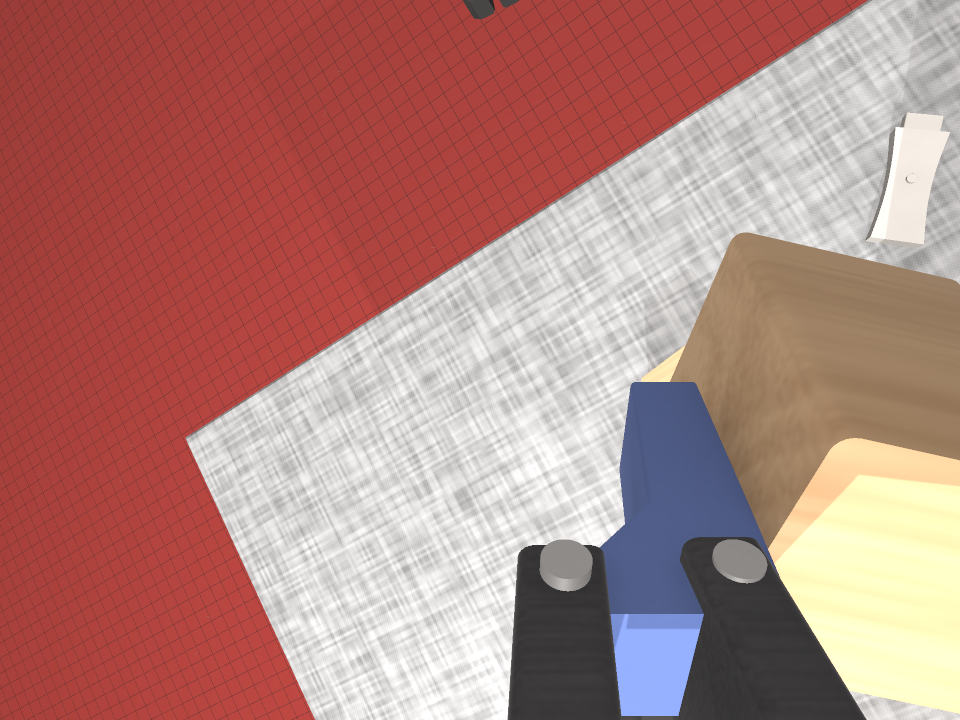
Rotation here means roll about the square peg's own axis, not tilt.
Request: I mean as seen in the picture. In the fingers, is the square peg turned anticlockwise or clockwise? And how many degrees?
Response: 11.5 degrees clockwise
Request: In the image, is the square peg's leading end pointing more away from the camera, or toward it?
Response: Away
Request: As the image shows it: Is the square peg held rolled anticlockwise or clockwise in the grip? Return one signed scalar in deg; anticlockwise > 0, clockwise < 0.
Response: -11.5
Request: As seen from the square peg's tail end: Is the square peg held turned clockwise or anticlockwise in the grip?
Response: Clockwise
